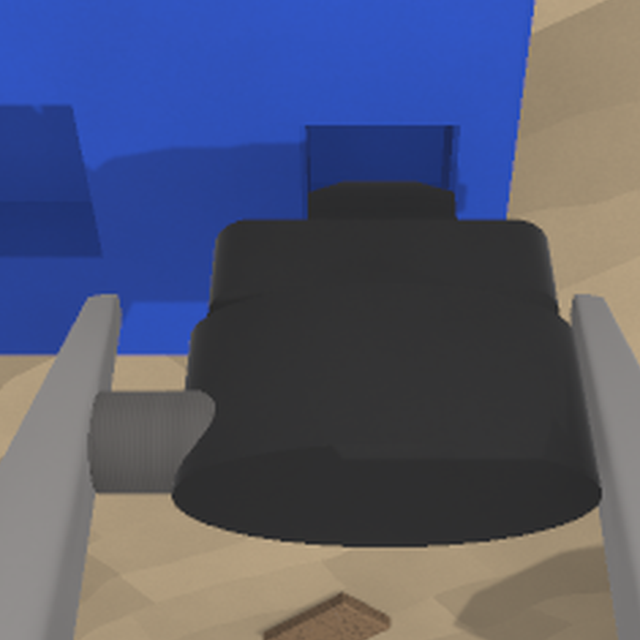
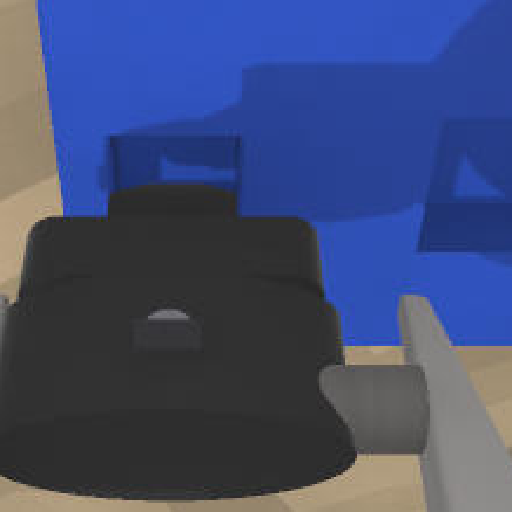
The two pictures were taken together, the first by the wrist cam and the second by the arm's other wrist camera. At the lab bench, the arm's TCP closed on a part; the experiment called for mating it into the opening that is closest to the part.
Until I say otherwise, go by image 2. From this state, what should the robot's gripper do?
It's lined up and straight, so guide it straight in.
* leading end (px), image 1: (378, 207)
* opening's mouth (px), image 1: (378, 186)
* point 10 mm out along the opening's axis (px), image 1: (379, 233)
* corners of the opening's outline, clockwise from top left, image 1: (305, 129), (454, 129), (445, 238), (308, 238)
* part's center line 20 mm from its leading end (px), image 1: (381, 310)
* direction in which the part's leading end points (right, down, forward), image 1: [0.00, -0.74, 0.68]
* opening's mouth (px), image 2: (175, 189)
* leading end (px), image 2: (175, 207)
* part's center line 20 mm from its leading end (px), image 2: (172, 295)
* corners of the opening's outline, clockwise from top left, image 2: (109, 139), (239, 139), (236, 234), (117, 234)
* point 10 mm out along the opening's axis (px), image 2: (174, 229)
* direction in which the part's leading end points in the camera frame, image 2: [0.00, -0.74, 0.68]
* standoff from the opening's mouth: 4.6 mm
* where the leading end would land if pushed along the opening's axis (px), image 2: (175, 189)
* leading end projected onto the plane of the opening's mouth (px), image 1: (378, 186)
